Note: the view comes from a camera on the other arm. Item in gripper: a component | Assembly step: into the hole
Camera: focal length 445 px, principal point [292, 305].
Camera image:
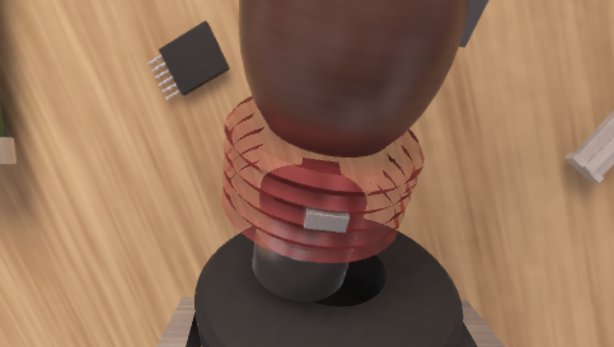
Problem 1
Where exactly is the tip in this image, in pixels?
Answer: [298, 270]
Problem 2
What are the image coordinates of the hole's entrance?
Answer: [335, 270]
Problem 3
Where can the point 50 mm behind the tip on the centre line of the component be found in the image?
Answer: [346, 34]
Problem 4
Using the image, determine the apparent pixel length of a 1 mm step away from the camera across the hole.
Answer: 2.7
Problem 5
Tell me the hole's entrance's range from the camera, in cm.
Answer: 11.0 cm
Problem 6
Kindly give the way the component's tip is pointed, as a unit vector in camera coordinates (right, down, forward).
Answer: [-0.15, 0.70, 0.70]
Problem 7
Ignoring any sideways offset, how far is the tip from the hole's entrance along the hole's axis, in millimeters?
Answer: 1.9 mm
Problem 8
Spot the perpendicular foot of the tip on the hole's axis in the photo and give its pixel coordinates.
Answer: [335, 264]
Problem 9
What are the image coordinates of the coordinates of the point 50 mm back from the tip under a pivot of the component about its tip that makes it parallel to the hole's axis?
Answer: [310, 31]
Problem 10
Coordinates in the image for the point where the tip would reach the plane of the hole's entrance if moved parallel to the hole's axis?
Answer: [297, 276]
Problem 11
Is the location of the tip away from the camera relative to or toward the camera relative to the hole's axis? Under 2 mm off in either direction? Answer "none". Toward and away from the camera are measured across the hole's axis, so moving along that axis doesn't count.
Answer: Toward
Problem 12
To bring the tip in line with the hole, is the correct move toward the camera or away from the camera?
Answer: Away
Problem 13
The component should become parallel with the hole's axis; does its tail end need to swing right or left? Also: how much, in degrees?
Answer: Left, 6.6 degrees
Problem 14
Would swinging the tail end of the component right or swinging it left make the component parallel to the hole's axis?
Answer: Left
